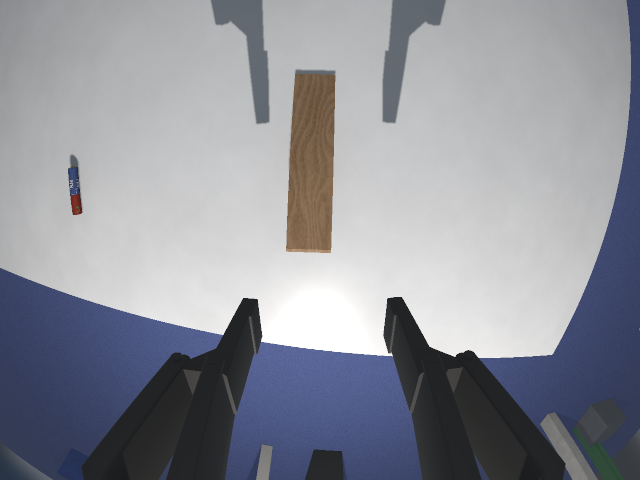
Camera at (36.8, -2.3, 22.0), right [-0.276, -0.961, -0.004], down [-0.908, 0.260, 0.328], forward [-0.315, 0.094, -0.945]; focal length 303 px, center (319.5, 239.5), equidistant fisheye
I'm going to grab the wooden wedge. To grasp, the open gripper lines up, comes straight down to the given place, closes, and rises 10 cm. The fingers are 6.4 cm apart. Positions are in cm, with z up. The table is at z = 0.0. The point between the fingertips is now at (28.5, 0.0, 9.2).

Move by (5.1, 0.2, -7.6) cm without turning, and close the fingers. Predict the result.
It's held firmly, and lifts cleanly.
